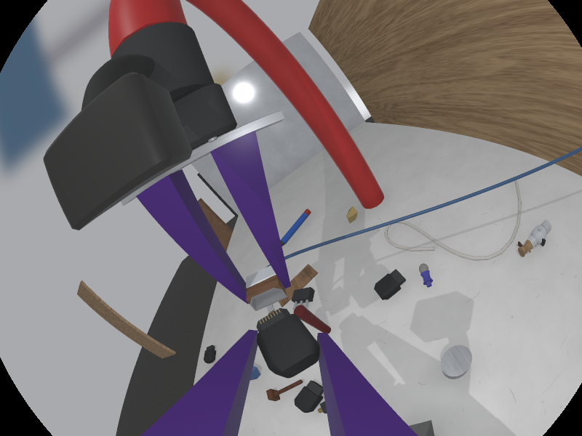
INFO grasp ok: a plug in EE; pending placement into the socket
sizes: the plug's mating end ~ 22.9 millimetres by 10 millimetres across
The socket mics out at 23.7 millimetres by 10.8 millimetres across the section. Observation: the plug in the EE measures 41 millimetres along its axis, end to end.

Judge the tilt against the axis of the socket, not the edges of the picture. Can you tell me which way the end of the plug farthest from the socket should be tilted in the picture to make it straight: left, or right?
Left

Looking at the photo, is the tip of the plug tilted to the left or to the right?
To the left.

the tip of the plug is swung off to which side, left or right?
left

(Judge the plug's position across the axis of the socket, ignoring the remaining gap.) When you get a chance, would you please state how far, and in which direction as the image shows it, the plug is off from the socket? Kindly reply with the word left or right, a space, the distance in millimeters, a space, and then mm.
right 1.1 mm

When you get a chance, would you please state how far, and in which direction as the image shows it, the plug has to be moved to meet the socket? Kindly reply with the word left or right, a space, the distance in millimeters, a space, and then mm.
left 1.1 mm

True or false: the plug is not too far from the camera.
False

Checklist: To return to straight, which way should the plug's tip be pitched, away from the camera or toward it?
The tip should be pitched 4° toward the camera.
